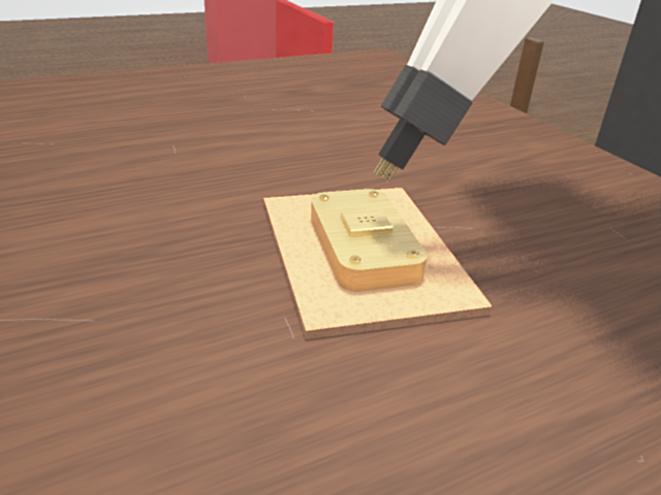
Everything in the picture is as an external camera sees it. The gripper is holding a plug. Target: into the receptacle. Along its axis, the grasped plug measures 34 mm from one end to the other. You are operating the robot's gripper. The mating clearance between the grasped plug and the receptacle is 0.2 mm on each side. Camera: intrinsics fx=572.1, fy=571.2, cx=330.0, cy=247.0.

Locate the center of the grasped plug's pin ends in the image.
(381, 177)
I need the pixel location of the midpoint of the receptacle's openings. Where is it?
(366, 218)
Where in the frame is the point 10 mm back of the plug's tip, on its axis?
(396, 152)
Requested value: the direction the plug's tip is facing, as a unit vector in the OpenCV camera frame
[-0.51, 0.83, 0.23]
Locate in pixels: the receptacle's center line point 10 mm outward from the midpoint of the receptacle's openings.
(368, 195)
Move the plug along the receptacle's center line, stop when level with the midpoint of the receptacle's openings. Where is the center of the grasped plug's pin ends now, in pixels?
(376, 225)
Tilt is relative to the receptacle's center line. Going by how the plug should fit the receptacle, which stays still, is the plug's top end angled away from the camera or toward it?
The top end is angled 20 degrees away from the camera.
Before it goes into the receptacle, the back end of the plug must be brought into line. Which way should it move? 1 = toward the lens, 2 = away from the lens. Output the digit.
1
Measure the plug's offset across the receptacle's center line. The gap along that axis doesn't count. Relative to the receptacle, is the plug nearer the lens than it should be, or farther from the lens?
Nearer
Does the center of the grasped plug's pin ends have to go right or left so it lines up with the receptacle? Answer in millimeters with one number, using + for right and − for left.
-4
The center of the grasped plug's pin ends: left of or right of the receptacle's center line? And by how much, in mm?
4 mm right
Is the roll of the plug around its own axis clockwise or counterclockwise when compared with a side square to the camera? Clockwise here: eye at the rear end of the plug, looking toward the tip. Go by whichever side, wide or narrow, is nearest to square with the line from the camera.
counterclockwise
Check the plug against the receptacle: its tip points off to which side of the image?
Left
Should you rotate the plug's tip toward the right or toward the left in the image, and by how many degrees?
Toward the right, 26°
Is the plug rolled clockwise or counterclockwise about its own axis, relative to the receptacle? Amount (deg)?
Hard to tell from this view: probably between 17° clockwise and 11° counterclockwise. I'd look again from closer, or from another side.
